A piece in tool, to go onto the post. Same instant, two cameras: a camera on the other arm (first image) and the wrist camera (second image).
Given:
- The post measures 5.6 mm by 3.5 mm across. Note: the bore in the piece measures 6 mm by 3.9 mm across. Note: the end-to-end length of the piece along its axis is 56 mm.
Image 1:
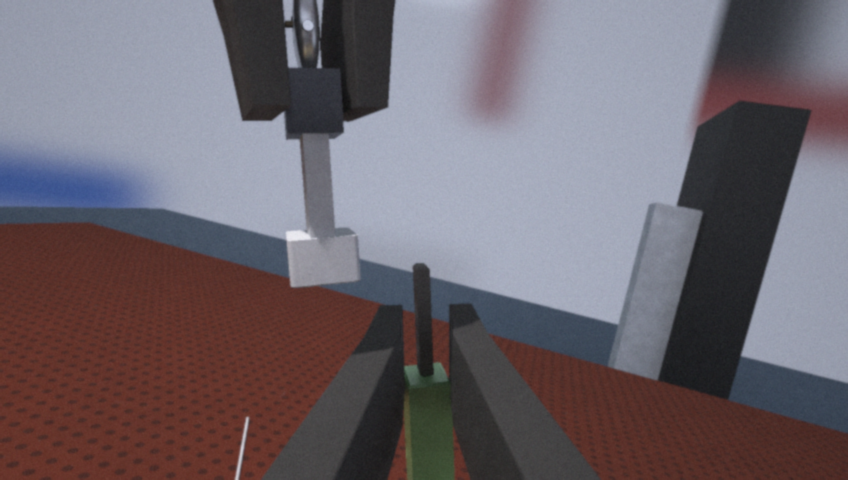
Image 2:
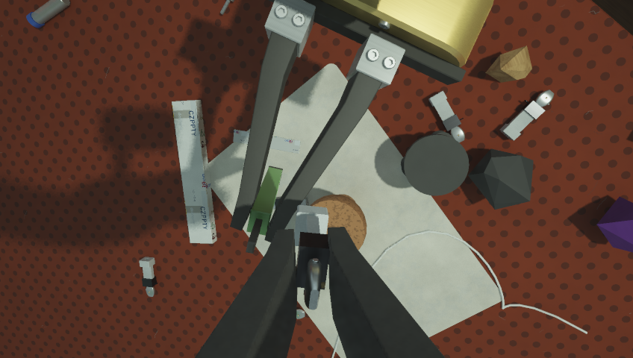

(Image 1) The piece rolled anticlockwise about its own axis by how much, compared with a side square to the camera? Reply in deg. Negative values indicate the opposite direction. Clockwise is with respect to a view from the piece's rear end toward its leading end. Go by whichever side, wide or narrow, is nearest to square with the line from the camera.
4
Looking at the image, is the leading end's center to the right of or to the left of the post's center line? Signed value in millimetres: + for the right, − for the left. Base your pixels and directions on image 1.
-22
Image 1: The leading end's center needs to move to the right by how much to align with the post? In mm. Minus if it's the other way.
22
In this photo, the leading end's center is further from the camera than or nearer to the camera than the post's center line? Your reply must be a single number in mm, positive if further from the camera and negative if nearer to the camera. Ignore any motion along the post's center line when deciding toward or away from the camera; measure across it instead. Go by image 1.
-21
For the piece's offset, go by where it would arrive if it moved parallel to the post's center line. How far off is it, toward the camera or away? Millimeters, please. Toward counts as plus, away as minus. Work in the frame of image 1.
+21 mm
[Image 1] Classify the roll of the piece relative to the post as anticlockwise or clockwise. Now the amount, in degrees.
anticlockwise, 7°
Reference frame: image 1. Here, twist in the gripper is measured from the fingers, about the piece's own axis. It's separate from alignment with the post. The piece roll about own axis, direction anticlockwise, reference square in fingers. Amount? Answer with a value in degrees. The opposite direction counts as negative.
-9
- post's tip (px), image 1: (420, 264)
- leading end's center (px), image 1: (323, 276)
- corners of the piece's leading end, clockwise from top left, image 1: (289, 272), (350, 266), (361, 281), (291, 289)
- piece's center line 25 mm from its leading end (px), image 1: (314, 150)
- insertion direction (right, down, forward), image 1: [0.04, 0.99, 0.15]
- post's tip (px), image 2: (250, 248)
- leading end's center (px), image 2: (310, 222)
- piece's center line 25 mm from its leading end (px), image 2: (311, 248)
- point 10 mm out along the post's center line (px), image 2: (246, 259)
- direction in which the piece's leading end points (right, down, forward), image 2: [-0.03, -0.27, 0.96]
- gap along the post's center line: 3 mm
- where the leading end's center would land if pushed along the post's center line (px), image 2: (310, 219)
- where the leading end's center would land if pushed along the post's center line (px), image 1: (324, 291)
